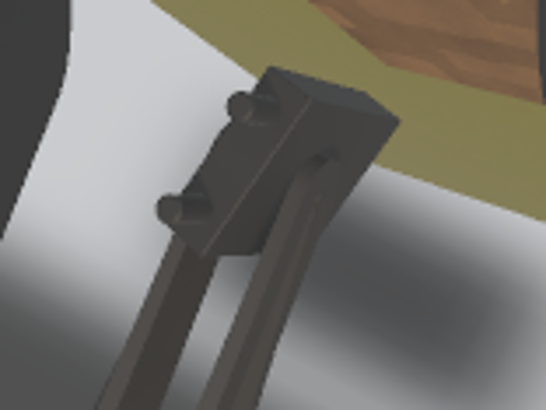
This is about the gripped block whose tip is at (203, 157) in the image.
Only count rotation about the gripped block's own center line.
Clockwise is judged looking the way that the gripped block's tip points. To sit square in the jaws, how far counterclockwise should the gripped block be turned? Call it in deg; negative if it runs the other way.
-13.7
